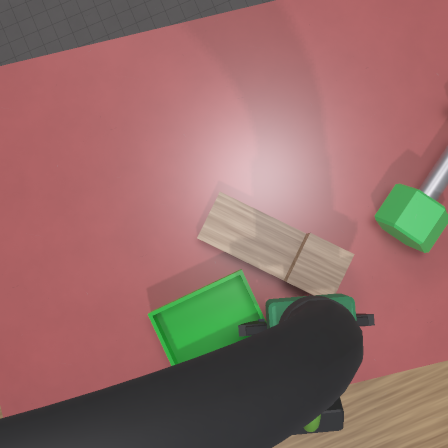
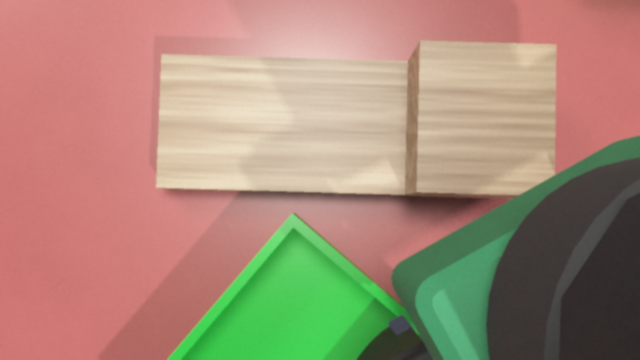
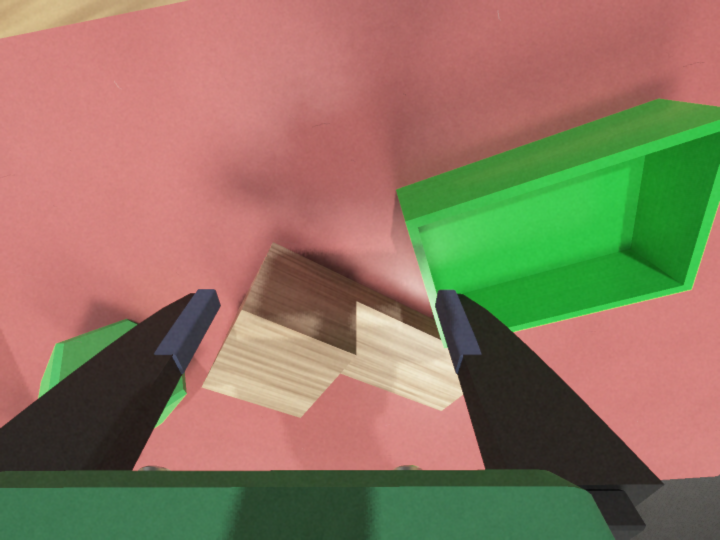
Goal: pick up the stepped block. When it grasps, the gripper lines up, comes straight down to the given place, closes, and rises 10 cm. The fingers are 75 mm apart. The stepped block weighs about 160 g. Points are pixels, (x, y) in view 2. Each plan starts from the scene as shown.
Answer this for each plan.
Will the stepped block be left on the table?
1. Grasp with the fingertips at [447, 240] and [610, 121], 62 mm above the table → Yes
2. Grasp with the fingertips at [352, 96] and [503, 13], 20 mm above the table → Yes
